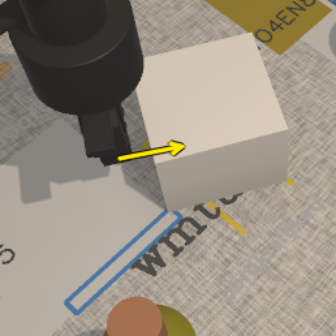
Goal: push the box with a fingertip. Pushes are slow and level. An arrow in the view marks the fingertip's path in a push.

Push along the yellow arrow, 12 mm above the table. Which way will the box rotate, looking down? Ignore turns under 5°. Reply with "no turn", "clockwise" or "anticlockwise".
no turn
